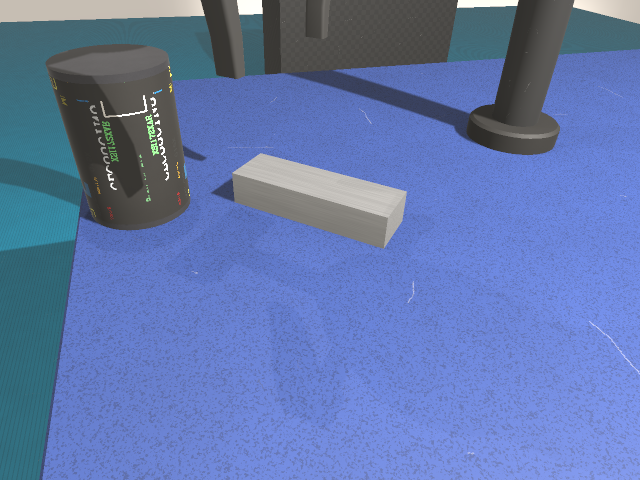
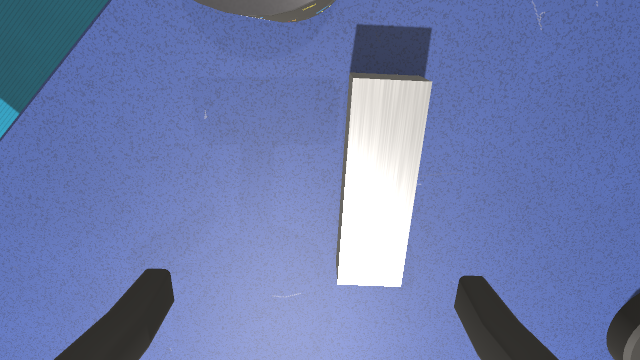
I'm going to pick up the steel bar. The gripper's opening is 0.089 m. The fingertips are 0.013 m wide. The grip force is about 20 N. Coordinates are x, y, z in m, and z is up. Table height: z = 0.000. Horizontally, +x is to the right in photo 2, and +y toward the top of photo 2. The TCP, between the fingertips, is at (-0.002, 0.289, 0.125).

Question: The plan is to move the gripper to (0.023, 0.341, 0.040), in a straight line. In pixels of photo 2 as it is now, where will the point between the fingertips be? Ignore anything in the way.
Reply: (370, 83)

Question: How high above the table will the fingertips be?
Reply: 0.040 m

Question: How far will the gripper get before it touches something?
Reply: All the way

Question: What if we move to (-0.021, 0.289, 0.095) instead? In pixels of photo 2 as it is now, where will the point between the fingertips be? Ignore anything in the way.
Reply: (265, 240)
